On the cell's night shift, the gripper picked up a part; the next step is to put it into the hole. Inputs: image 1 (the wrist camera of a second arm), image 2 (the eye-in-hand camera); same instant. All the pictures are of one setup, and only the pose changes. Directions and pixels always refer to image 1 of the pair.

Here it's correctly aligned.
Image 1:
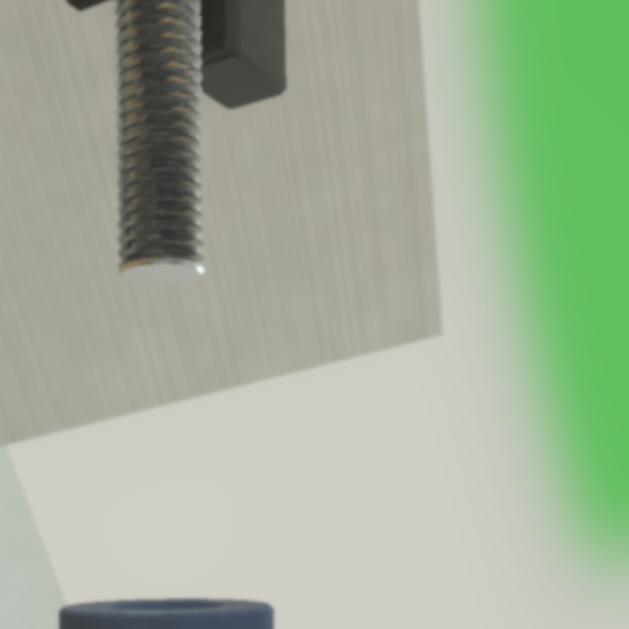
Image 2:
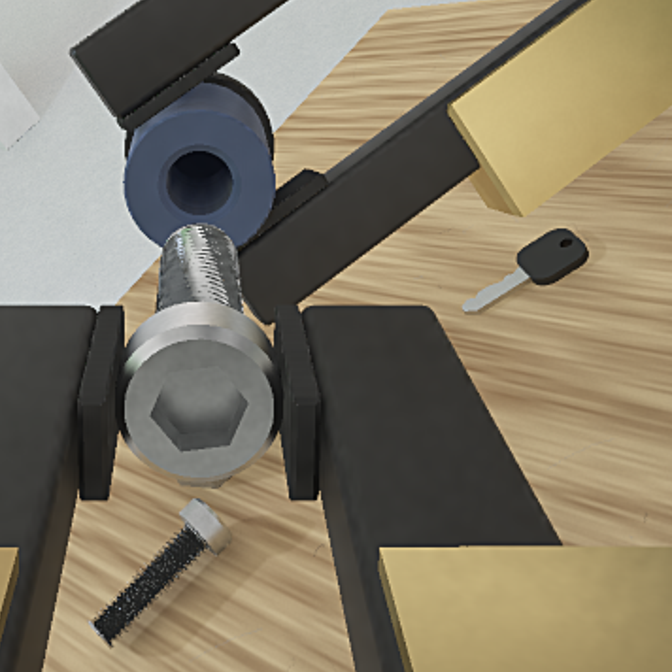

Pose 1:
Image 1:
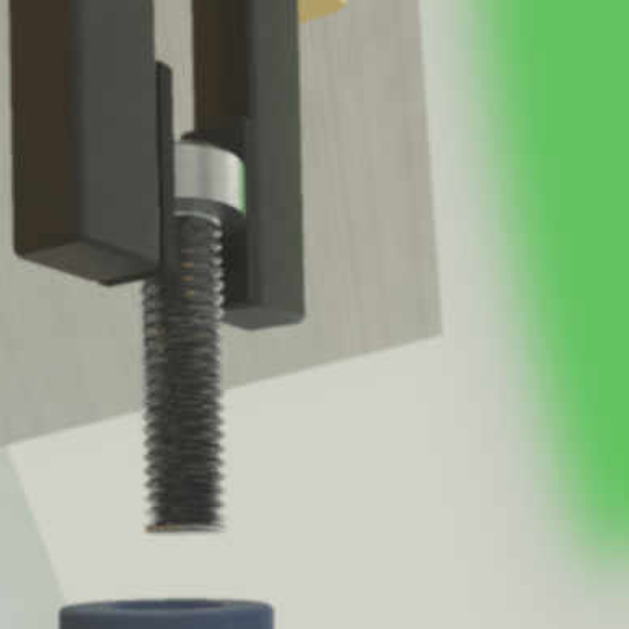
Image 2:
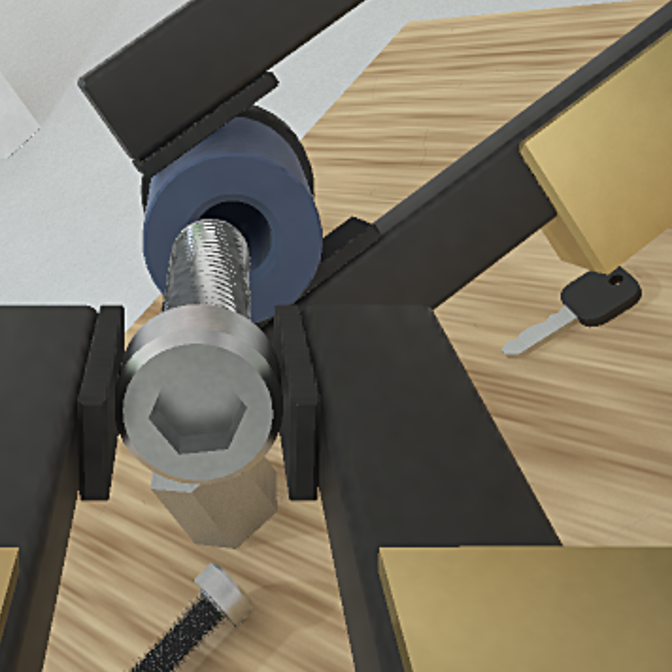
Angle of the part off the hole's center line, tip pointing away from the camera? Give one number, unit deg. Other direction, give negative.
-3
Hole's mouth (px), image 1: [166, 605]
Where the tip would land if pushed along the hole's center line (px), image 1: [186, 603]

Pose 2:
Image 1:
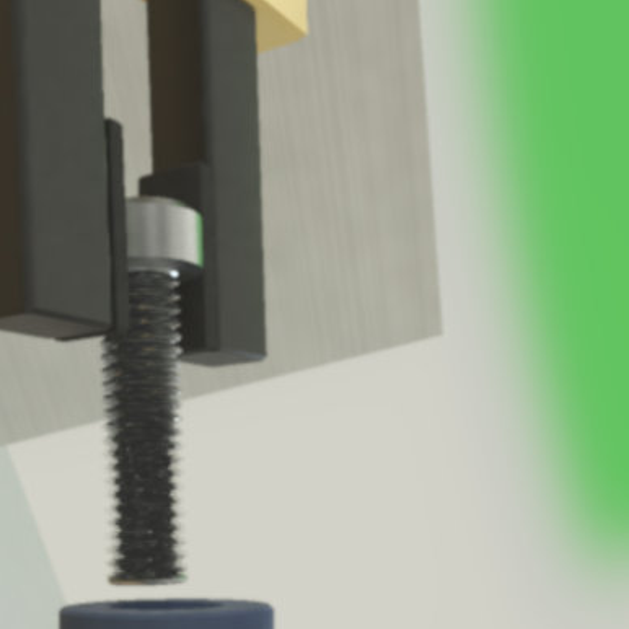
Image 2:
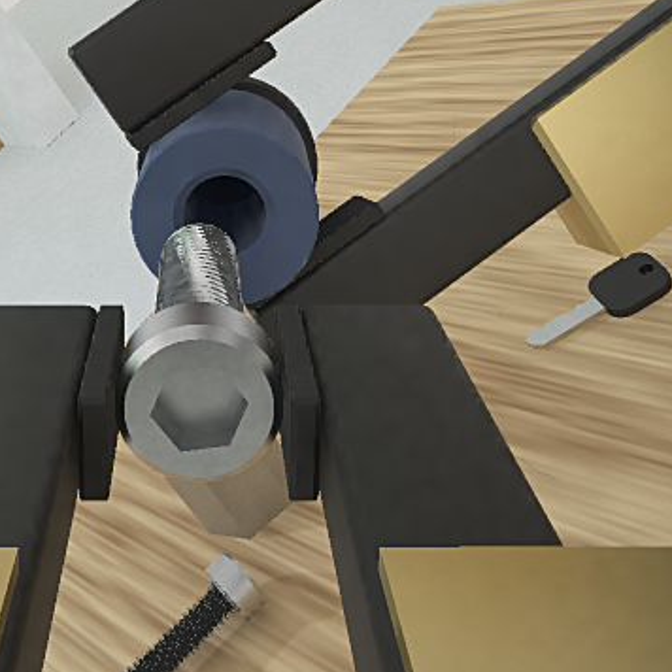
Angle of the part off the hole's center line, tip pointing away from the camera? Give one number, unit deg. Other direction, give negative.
+2
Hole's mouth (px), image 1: [166, 605]
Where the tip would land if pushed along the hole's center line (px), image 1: [148, 602]

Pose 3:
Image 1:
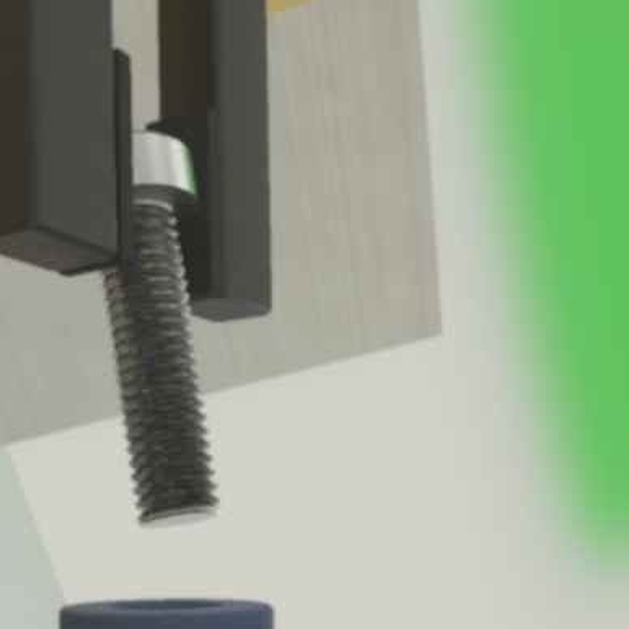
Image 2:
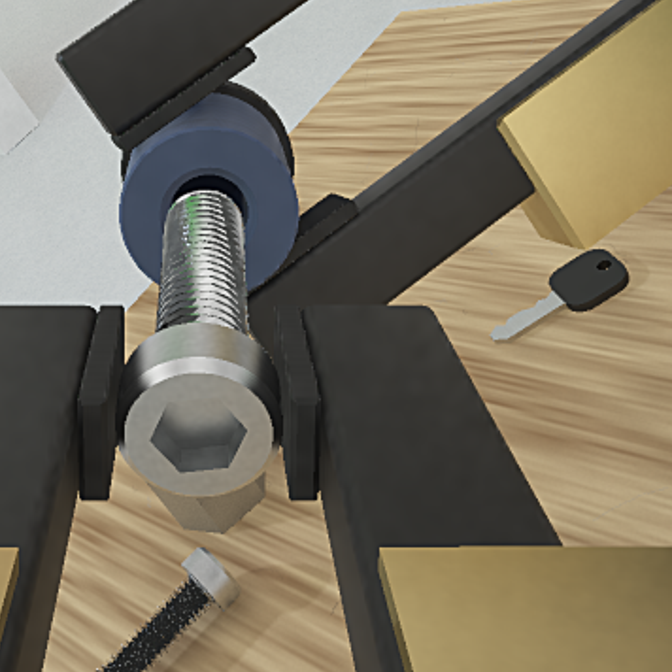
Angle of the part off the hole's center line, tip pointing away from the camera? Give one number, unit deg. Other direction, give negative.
-6
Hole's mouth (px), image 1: [166, 605]
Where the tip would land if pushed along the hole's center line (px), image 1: [181, 605]

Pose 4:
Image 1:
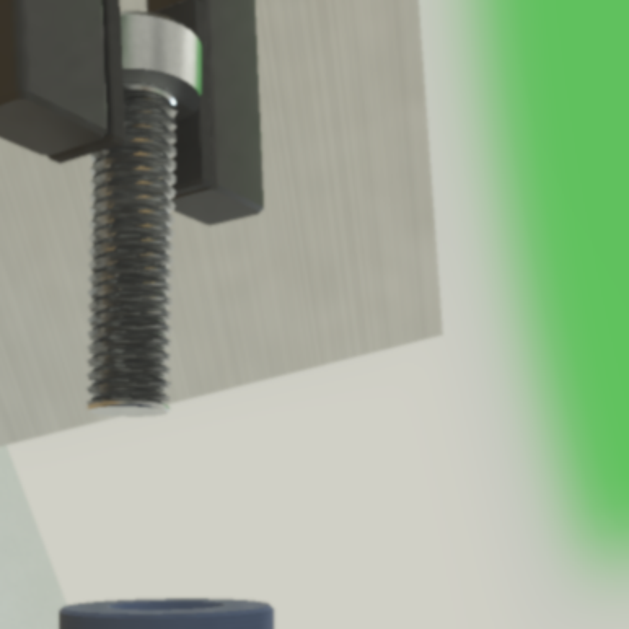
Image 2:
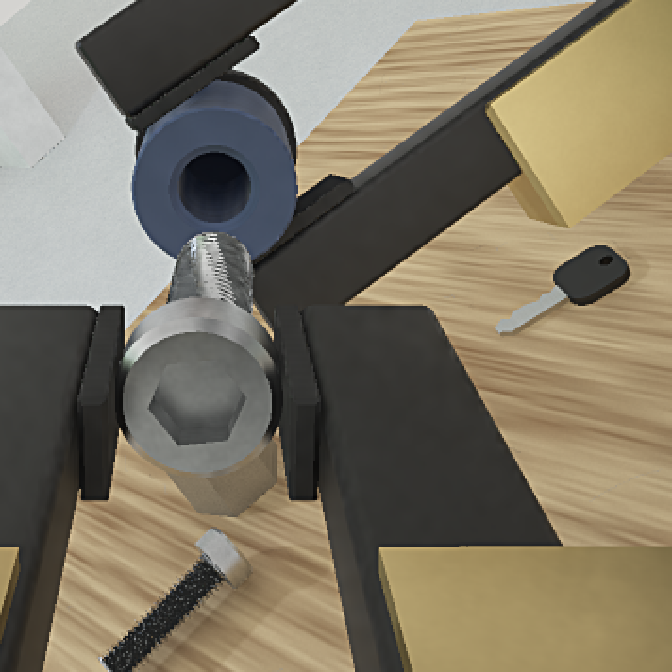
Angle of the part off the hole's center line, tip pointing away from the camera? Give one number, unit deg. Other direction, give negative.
-1
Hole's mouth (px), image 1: [166, 605]
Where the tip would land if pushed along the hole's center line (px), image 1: [131, 604]

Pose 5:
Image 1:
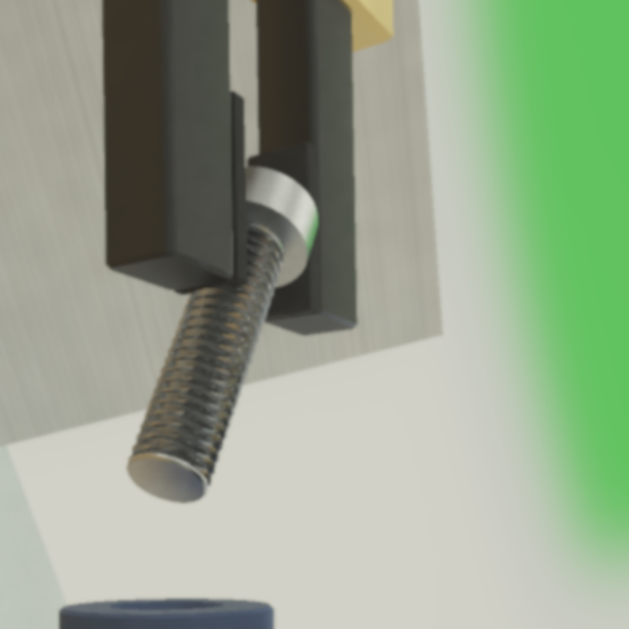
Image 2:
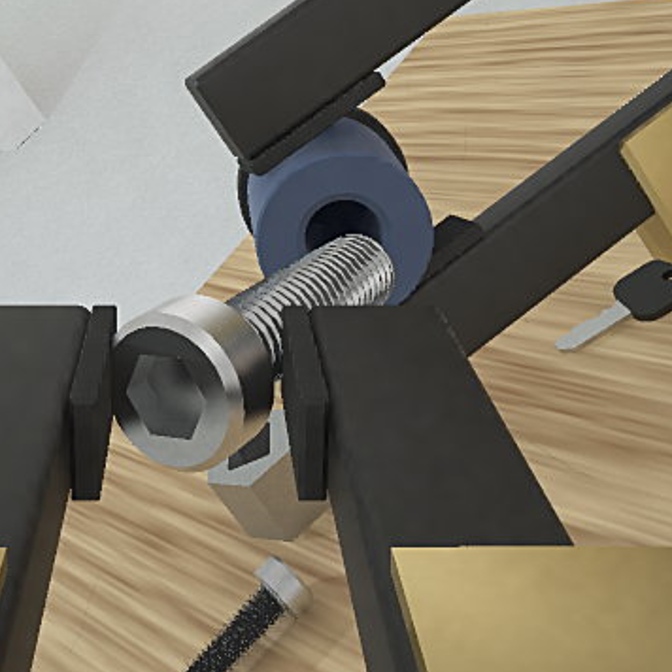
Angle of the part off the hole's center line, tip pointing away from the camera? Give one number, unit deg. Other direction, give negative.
-27
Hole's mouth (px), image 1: [166, 605]
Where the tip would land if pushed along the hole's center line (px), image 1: [168, 605]
